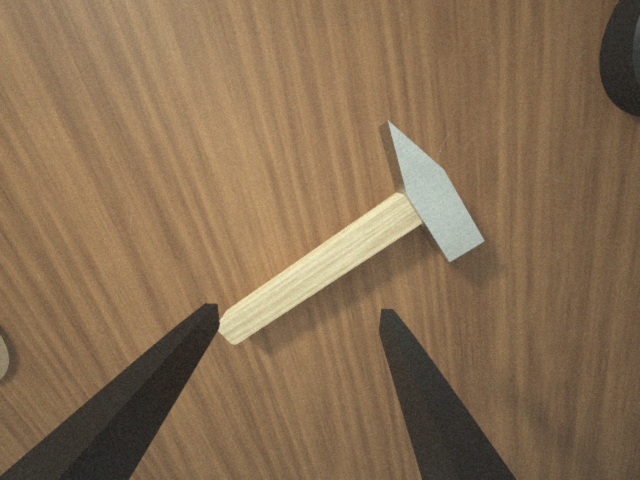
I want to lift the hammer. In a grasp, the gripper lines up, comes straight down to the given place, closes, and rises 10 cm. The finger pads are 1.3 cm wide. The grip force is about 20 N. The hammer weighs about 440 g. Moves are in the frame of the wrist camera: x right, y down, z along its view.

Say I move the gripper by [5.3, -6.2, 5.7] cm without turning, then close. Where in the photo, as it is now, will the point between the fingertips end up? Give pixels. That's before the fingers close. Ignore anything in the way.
[382, 201]

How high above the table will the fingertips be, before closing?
0.9 cm

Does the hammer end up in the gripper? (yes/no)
no
